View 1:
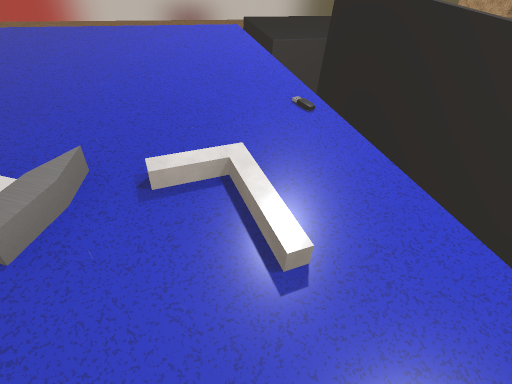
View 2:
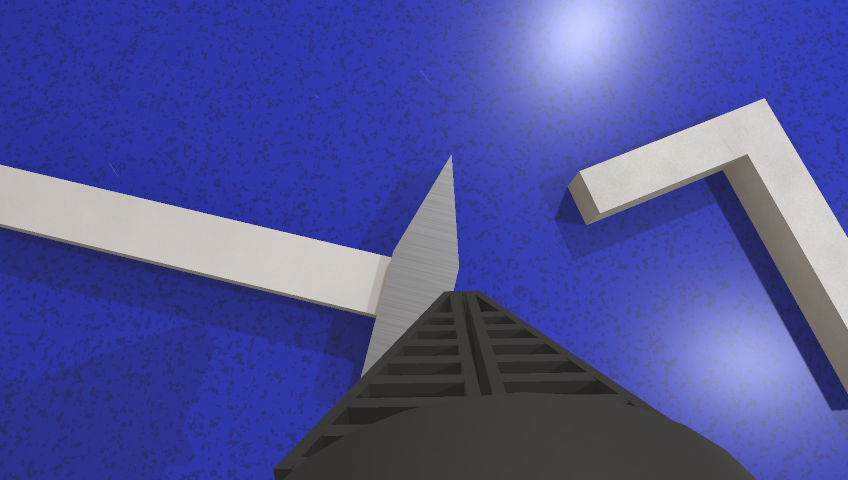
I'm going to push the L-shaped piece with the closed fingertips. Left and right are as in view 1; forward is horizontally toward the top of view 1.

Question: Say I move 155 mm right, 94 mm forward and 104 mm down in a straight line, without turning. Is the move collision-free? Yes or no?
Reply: Yes
